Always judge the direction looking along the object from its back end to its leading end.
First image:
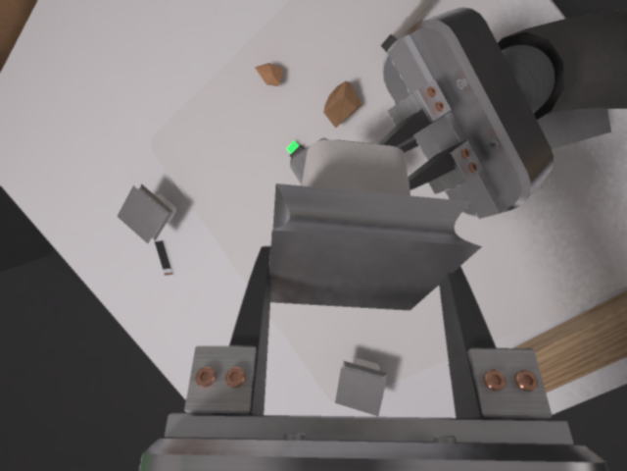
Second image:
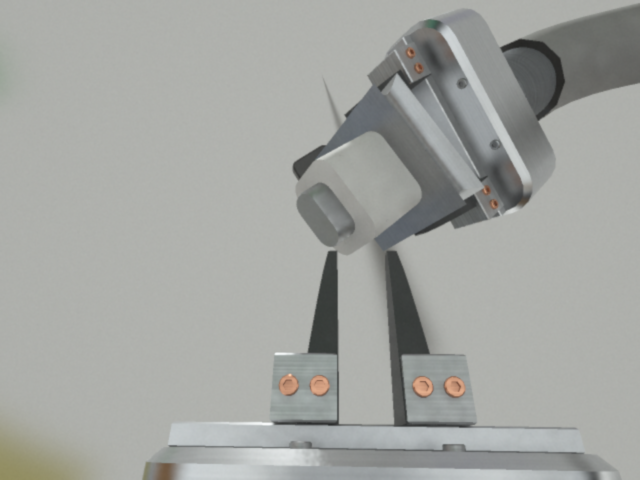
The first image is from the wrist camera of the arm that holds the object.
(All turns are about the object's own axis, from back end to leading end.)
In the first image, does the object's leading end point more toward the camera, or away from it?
away
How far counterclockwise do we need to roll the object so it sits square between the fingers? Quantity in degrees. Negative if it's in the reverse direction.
+9.4
